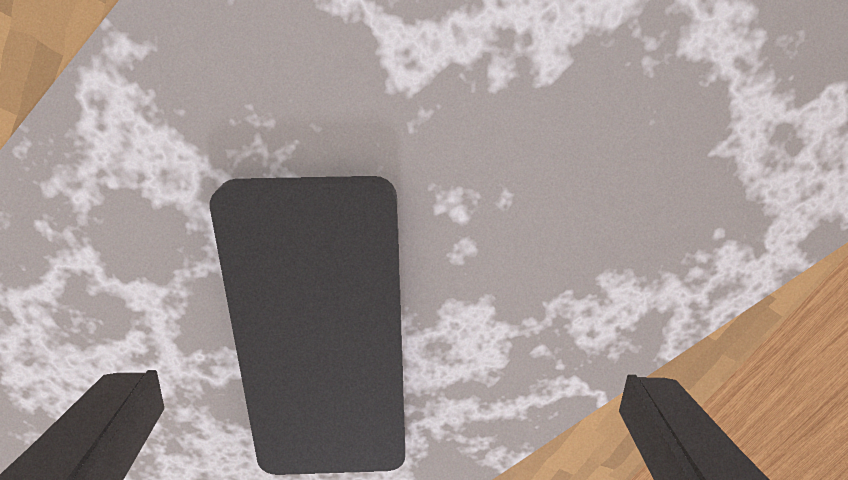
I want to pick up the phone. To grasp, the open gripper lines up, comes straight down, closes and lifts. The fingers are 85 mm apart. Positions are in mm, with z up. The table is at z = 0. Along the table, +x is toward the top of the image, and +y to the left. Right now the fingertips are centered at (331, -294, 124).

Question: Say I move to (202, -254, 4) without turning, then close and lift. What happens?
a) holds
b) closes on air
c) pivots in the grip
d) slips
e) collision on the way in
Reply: a

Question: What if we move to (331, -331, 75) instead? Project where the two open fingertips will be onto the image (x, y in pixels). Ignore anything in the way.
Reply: (379, 264) and (692, 269)
